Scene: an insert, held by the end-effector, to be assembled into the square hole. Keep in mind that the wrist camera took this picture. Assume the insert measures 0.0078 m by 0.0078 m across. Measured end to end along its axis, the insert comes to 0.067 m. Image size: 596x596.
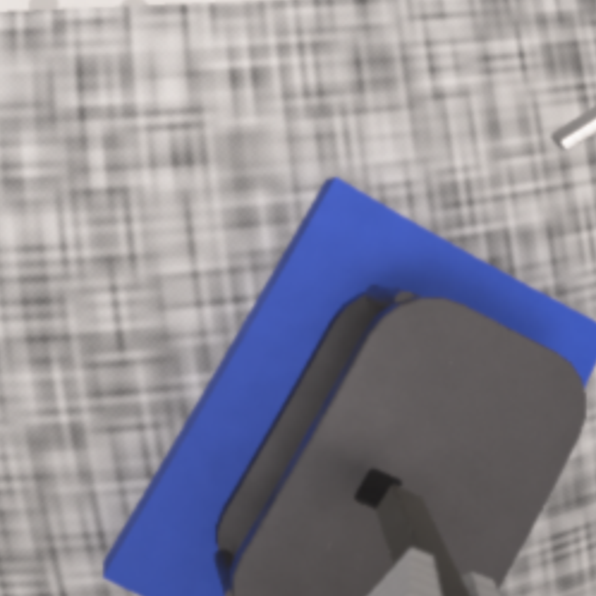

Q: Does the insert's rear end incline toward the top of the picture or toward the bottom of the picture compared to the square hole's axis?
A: down
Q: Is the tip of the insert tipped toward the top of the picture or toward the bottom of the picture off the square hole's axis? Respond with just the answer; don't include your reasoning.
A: up
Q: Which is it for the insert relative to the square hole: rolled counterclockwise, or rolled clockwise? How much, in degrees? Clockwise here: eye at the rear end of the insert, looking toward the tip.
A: 0.5° clockwise
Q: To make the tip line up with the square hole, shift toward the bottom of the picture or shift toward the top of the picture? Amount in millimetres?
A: 0.2 mm down
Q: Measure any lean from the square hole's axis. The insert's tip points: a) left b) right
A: b
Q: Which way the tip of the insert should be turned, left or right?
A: It should be turned to the left.
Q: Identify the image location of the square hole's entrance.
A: (378, 490)
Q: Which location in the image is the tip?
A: (399, 504)
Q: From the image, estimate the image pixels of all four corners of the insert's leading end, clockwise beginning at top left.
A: (392, 483), (424, 497), (405, 525), (373, 511)
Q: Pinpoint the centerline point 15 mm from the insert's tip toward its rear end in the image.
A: (410, 533)
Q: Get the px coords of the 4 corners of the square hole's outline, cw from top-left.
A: (371, 466), (404, 481), (386, 513), (352, 499)
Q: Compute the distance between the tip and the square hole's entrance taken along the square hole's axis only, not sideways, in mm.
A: 12.0
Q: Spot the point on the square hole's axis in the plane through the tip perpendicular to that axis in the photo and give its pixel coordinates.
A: (394, 506)
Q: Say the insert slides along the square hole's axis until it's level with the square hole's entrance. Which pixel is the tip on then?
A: (382, 489)
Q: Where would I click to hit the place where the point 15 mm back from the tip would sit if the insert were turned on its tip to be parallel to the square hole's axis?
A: (422, 527)
